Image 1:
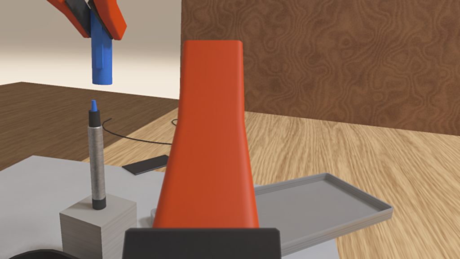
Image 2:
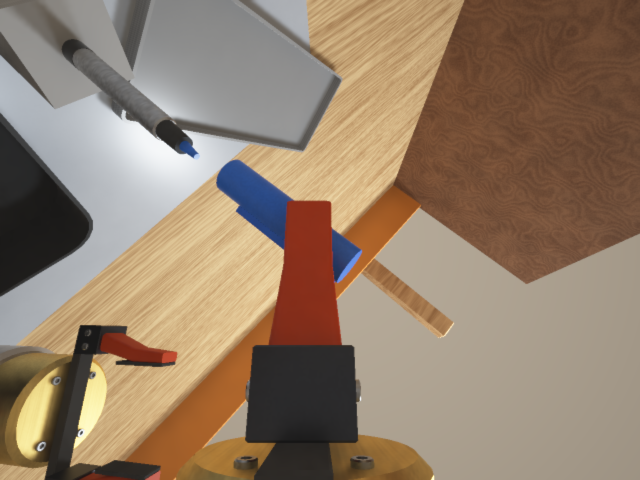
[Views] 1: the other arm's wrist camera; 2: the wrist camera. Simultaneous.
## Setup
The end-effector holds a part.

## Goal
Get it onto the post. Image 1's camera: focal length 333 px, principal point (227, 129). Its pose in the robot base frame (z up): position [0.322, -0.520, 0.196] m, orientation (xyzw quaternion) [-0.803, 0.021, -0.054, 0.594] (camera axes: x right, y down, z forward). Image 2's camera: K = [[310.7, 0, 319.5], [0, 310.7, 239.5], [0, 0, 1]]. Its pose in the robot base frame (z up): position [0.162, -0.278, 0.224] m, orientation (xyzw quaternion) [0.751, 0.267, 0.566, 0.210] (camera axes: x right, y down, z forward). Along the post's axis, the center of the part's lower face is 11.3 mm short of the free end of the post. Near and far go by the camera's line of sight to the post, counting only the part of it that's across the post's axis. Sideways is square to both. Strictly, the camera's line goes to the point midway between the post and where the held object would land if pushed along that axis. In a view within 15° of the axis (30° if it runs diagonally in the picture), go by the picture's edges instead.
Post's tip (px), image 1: (93, 100)
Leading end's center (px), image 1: (102, 83)
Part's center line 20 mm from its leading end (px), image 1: (101, 54)
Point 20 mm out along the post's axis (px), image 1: (91, 71)
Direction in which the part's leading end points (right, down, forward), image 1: [-0.08, 0.97, 0.24]
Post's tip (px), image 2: (196, 156)
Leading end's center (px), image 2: (230, 175)
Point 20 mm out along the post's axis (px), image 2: (233, 188)
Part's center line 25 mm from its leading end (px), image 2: (280, 213)
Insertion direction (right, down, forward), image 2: [-0.74, -0.62, 0.27]
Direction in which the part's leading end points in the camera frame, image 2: [-0.77, -0.59, 0.25]
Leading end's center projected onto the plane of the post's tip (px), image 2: (210, 158)
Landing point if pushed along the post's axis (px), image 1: (103, 99)
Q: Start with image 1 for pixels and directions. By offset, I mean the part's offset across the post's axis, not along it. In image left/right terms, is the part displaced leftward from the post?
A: No
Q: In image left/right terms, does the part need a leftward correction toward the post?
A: Yes
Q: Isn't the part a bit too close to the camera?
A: No
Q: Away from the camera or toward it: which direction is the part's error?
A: Away from the camera.
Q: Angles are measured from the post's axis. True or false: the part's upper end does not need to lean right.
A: true
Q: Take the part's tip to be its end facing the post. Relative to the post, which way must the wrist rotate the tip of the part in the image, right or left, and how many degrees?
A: Right, 2 degrees
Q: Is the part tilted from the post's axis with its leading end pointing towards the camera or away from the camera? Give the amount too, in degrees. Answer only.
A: 2° towards
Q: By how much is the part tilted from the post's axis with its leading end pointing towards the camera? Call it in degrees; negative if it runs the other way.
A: +2
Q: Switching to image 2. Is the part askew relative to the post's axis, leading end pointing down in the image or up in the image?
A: Down
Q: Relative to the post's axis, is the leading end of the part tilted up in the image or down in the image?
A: Down
